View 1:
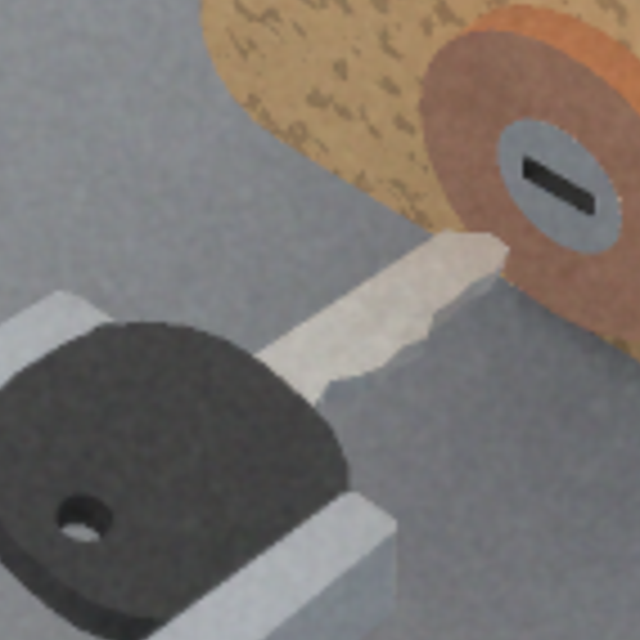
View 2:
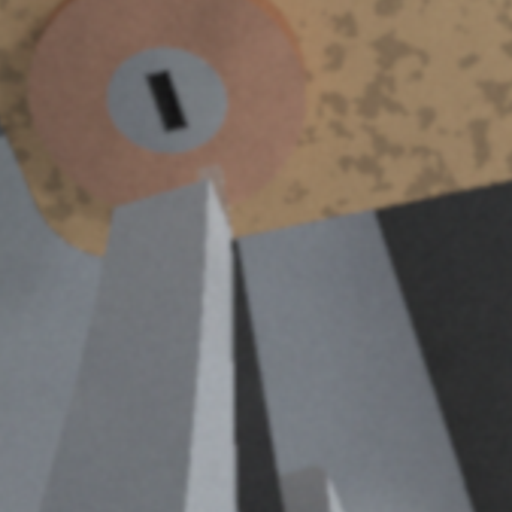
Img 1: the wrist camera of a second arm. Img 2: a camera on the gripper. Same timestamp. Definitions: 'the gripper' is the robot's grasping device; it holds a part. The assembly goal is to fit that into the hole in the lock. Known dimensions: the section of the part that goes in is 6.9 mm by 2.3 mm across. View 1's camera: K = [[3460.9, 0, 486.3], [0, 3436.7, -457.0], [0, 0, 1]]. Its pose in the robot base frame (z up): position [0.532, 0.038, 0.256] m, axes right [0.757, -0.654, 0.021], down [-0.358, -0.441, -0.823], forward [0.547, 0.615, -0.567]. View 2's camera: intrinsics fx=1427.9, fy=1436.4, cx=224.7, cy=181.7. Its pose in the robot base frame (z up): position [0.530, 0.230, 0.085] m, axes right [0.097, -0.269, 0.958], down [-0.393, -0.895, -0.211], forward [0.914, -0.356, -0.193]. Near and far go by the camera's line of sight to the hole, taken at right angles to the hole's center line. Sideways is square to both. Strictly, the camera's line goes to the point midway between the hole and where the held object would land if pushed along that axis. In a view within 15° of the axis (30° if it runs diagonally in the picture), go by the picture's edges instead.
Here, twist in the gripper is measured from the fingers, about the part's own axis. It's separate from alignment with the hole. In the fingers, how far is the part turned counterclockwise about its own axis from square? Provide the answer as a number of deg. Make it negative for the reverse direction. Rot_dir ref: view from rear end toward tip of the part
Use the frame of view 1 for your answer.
-11
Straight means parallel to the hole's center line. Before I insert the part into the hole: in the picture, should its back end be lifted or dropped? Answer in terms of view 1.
Dropped
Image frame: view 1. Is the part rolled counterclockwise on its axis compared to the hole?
no
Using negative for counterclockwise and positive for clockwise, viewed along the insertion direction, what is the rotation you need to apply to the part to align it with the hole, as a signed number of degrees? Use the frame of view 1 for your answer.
-8°
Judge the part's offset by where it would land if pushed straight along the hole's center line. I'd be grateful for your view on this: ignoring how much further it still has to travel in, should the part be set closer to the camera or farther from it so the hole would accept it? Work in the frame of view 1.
farther
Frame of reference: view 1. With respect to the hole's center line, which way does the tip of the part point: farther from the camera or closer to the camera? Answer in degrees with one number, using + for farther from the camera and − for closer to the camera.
+6
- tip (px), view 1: (496, 250)
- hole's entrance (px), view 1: (559, 186)
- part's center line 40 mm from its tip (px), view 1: (129, 499)
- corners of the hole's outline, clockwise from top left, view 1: (524, 153), (595, 195), (593, 219), (523, 177)
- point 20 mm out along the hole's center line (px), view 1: (400, 325)
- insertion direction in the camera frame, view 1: [0.63, -0.43, 0.65]
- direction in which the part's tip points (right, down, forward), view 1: [0.65, -0.29, 0.70]
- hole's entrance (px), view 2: (166, 101)
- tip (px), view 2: (212, 182)
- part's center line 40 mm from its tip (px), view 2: (250, 437)
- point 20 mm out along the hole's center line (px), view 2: (149, 205)
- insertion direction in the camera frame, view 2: [0.05, -0.54, 0.84]
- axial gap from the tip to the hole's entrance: 13 mm
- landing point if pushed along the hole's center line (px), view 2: (219, 118)
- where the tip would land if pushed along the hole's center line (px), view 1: (594, 163)
